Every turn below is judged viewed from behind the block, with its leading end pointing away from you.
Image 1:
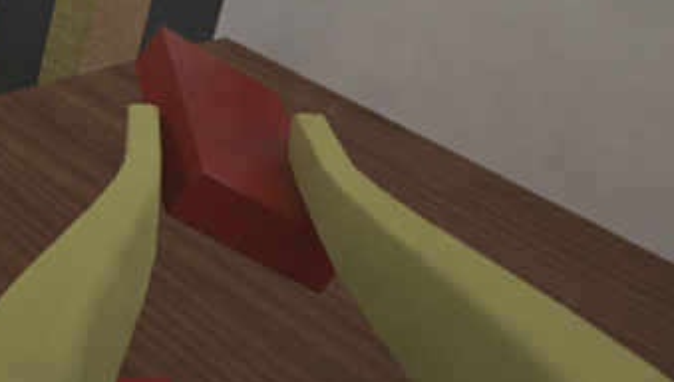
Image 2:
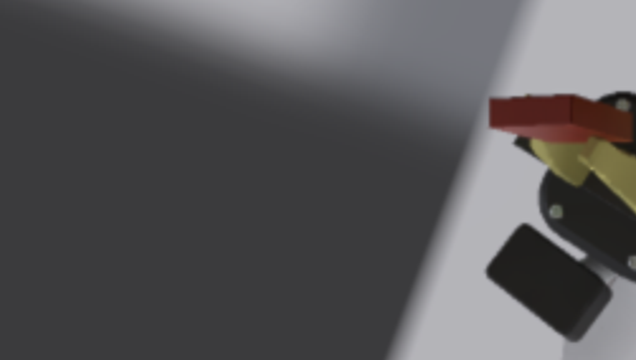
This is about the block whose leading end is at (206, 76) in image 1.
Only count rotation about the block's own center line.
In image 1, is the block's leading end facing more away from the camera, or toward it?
away
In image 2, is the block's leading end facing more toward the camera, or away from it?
toward
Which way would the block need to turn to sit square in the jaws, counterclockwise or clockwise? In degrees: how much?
counterclockwise, 31°
